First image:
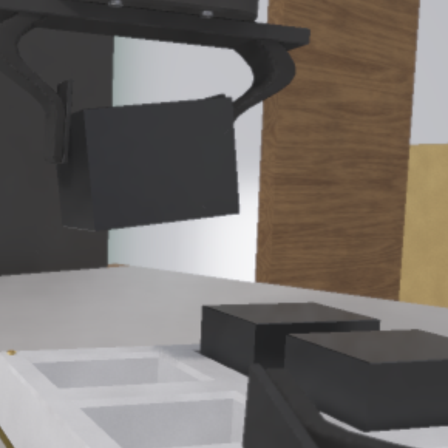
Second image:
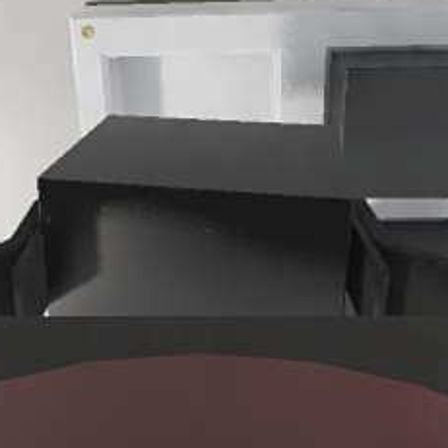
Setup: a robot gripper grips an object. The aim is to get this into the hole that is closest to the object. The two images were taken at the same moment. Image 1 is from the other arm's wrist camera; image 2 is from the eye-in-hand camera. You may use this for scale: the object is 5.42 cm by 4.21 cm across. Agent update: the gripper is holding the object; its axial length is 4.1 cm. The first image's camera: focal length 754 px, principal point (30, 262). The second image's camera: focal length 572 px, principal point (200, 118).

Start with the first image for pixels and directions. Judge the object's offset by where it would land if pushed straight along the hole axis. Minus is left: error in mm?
10.1 mm

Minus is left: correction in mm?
-10.1 mm

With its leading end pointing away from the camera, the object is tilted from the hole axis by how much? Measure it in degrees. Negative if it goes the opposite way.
1

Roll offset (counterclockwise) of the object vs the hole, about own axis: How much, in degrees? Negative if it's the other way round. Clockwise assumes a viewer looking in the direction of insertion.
-2

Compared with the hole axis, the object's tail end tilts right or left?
left
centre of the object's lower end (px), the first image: (146, 220)
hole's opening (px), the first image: (115, 368)
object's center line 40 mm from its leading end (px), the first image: (137, 112)
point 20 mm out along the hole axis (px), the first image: (116, 316)
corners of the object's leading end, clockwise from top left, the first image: (62, 226), (189, 211), (240, 214), (94, 231)
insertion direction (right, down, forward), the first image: [-0.02, 0.99, 0.11]
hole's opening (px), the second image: (192, 119)
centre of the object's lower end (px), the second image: (218, 201)
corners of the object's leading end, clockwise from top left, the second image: (109, 114), (337, 124), (325, 286), (116, 267)
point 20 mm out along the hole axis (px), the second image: (188, 139)
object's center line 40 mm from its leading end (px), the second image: (189, 293)
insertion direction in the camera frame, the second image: [0.04, -0.31, 0.95]
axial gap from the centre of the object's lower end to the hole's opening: 56.6 mm
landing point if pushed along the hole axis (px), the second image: (221, 127)
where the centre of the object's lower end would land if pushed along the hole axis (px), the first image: (141, 369)
